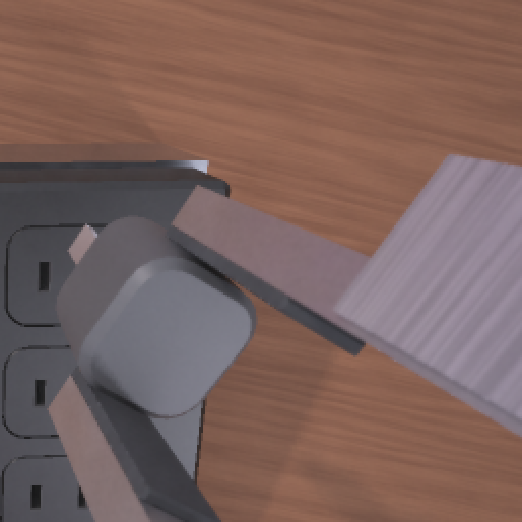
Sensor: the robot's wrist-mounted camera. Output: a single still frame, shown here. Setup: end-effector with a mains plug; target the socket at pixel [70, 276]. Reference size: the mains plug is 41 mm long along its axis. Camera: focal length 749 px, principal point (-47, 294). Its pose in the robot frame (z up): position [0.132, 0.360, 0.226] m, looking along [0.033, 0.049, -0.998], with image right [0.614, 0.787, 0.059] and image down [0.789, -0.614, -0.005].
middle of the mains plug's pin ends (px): (105, 253)
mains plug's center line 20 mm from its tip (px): (132, 292)
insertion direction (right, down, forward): [-0.06, -0.31, 0.95]
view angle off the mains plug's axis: 24°
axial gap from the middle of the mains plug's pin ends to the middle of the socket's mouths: 0.030 m
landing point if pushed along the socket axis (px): (73, 220)

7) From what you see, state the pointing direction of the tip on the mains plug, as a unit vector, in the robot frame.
[-0.30, 0.25, -0.92]

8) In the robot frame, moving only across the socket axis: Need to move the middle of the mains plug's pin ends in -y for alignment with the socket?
yes

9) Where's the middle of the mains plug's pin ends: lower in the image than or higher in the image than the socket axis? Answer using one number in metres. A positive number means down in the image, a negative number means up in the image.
-0.014

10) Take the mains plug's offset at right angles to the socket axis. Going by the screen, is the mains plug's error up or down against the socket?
The error is up on the screen.

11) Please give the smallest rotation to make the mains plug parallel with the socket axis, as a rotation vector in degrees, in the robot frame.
[-3, -3, 0]

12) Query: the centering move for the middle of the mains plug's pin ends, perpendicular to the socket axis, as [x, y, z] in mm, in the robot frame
[10.4, -7.8, -4.4]

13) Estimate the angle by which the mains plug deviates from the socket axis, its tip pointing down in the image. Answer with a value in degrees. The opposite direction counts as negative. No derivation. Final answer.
-4

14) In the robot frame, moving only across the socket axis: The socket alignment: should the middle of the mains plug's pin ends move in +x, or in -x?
+x

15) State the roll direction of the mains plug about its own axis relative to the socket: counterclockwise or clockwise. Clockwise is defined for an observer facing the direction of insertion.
clockwise

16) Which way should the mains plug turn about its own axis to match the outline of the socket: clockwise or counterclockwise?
counterclockwise
